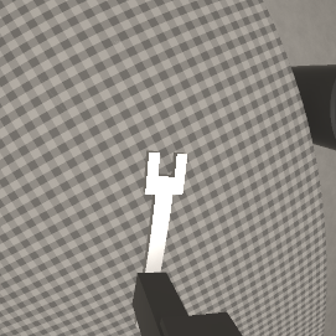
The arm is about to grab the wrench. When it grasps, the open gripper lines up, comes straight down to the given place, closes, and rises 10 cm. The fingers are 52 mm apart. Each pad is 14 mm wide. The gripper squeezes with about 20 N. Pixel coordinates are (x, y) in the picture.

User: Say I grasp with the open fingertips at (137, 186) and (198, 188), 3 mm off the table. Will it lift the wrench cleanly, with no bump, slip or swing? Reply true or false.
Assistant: true
